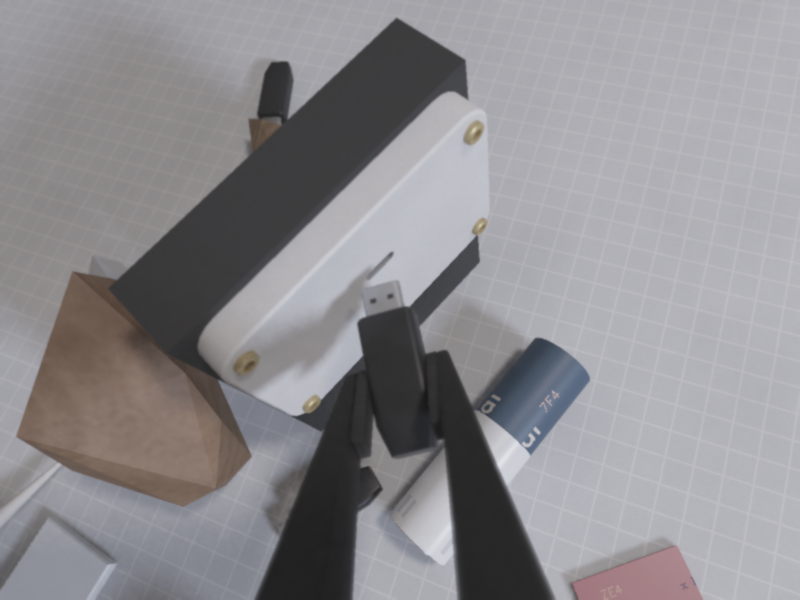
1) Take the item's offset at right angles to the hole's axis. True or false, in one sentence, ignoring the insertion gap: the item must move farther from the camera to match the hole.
True, it must move farther from the camera.
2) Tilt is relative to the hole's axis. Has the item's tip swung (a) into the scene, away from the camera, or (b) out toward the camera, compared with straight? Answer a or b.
a
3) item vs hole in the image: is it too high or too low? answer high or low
low
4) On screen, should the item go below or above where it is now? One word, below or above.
above
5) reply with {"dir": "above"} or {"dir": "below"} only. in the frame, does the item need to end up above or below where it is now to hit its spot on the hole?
{"dir": "above"}
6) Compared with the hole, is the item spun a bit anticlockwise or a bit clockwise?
anticlockwise
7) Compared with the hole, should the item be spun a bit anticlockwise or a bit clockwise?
clockwise
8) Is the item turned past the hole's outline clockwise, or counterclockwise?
counterclockwise
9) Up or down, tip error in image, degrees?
Up 34°
